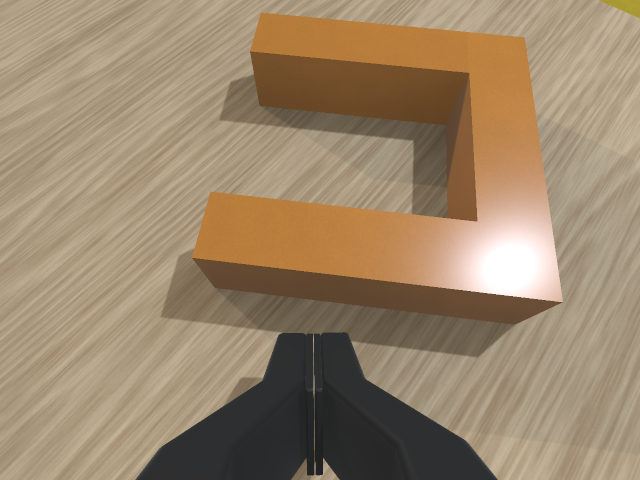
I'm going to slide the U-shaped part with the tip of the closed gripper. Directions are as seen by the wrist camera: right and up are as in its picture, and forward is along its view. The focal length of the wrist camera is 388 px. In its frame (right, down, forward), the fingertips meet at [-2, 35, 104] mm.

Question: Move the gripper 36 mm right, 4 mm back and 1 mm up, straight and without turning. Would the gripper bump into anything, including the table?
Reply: No

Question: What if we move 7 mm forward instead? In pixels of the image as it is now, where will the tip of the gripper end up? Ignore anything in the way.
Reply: [314, 361]

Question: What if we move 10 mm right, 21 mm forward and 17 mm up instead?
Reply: [345, 295]

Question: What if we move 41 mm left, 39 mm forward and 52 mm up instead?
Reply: [204, 193]
